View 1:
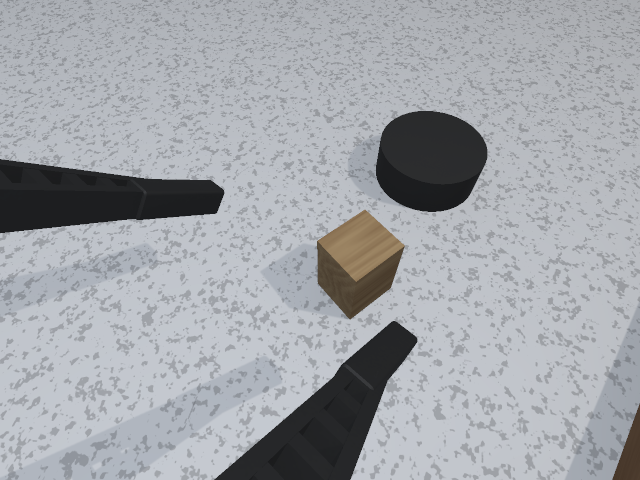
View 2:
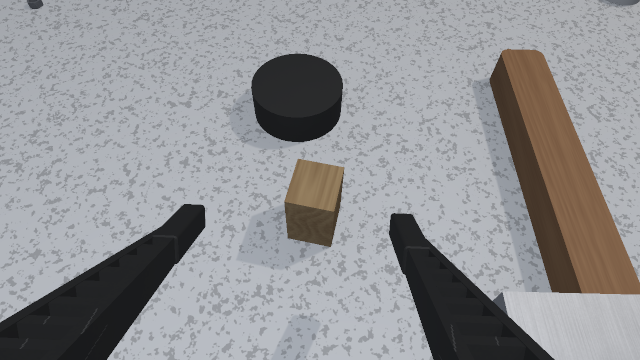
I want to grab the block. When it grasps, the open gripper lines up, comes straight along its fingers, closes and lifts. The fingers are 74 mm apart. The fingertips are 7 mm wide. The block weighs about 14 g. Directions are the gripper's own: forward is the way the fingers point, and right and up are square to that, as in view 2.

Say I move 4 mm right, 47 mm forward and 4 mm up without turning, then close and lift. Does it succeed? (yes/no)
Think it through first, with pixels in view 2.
Open fingertips: (238, 176) and (384, 182)
Their height above the table: 29 mm
Way in: clear.
The fingers overlap it by 18 mm from their tips.
Width at the pads: 25 mm
Once gripped, the pads press on it head-on.
Weight: about 14 g
Center of mass: (314, 204)
The pads can hold that.
Answer: yes

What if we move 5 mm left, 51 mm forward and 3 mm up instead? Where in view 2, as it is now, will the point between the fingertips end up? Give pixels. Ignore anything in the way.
(295, 179)

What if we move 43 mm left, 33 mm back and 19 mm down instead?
(161, 302)

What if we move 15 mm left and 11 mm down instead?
(261, 243)

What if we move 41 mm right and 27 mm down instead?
(393, 286)

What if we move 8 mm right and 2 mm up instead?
(317, 215)

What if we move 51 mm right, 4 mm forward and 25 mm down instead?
(415, 277)
